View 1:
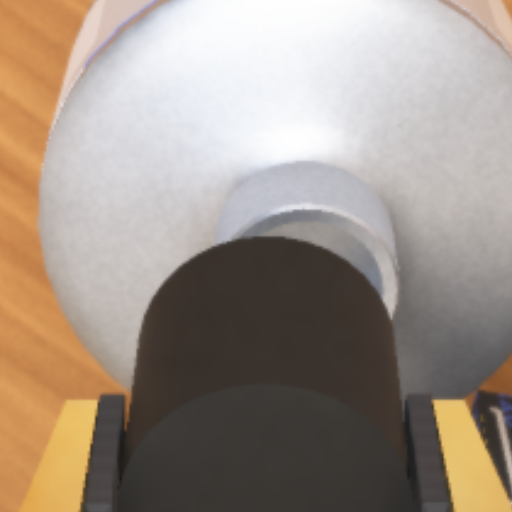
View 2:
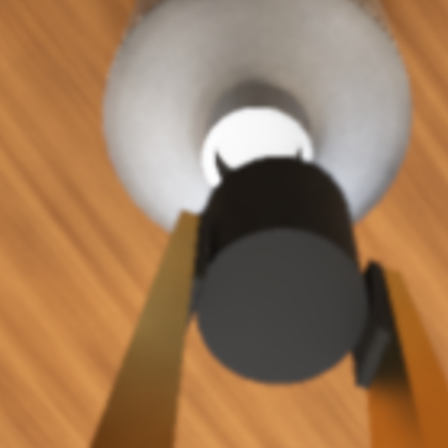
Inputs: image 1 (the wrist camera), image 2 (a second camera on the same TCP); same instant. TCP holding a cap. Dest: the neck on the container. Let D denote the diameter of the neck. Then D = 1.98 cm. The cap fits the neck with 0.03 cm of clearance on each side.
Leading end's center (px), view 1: x=266, y=350
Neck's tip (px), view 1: x=306, y=292
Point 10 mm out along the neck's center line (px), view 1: x=308, y=341
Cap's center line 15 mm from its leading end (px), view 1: x=265, y=442
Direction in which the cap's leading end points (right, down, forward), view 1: [-0.01, -0.28, 0.96]
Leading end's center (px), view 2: x=276, y=222
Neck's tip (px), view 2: x=257, y=158
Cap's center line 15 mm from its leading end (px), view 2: x=279, y=270
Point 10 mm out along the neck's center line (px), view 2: x=257, y=185
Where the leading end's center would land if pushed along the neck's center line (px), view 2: x=275, y=177
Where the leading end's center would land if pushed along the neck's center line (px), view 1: x=266, y=270

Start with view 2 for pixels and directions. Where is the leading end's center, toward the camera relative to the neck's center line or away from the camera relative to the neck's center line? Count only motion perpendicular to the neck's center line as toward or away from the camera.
Away

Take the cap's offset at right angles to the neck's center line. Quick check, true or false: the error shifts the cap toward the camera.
False

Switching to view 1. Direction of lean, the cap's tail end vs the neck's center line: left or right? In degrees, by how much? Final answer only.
0°
